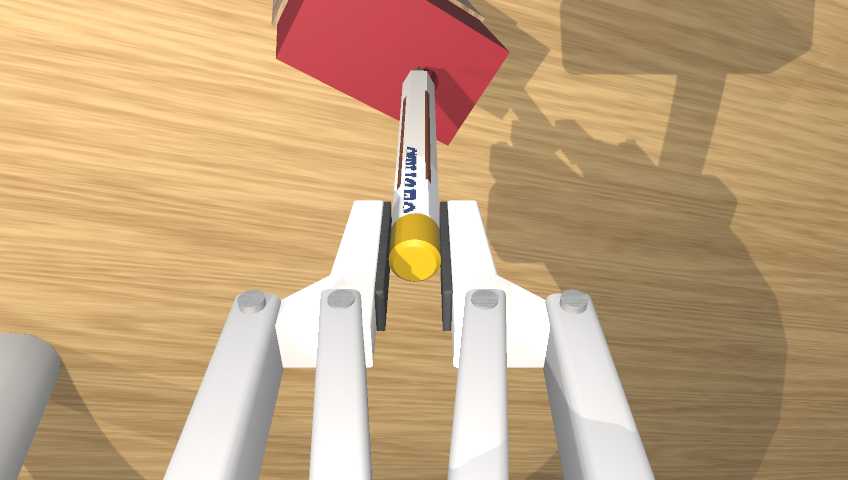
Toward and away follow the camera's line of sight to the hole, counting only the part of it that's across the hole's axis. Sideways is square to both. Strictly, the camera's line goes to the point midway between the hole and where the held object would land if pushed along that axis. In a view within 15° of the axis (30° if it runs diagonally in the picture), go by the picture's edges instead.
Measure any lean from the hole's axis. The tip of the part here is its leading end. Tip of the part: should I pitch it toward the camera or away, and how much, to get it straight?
Toward, 5°

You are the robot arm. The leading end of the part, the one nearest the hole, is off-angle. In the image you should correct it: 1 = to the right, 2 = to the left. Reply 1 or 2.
2

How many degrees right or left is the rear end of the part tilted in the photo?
9° left.

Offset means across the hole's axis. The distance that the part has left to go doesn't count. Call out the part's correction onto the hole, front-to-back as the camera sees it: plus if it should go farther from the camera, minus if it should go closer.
+9.9 mm
